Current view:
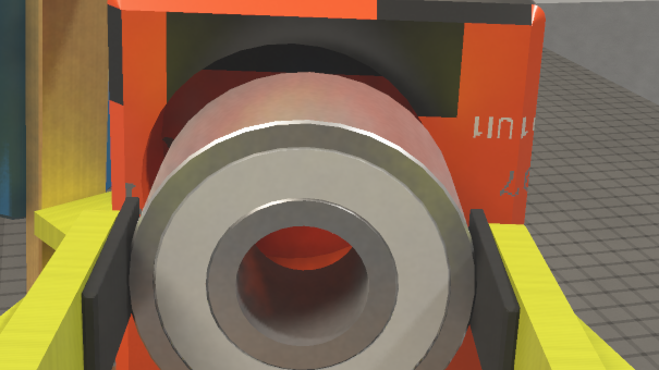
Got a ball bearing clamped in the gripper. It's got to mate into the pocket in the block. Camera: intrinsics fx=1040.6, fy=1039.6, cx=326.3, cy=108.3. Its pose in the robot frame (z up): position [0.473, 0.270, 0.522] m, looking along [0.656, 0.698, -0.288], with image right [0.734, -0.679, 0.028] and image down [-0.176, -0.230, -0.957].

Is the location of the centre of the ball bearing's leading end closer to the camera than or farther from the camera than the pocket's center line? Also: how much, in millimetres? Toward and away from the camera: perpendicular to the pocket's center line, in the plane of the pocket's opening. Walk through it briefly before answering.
Leading end at [304, 218], pocket at [288, 186]
Gap along the axis ≈ 7.7 mm
Pushed straight in, it lands at [305, 195]
Its miss has a component of 7.5 px farther from the camera
Scale that way ≈ 6.9 px/mm
Offset = 7.5 / 6.9 = 1.1 mm
Answer: farther, 1.1 mm

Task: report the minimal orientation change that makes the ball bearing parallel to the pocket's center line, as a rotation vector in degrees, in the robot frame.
[0, 0, 0]

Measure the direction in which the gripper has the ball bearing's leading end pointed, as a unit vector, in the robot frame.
[0.67, 0.74, 0.01]

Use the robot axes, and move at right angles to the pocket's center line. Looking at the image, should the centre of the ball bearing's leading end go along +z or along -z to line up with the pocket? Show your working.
Move right ≈ -2.3 mm, along [0.74, -0.67, -0.03]
Move farther from the camera ≈ -1.1 mm, along [-0.01, 0.03, -1.00]
z: -2.3 × -0.03 + -1.1 × -1.0 = 1.2 mm
Answer: +z

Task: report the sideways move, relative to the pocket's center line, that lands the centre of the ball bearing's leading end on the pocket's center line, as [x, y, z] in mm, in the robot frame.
[-1.7, 1.5, 1.2]
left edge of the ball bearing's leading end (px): [153, 209]
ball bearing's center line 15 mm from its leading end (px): [302, 270]
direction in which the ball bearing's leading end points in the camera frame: [-0.01, -0.30, 0.95]
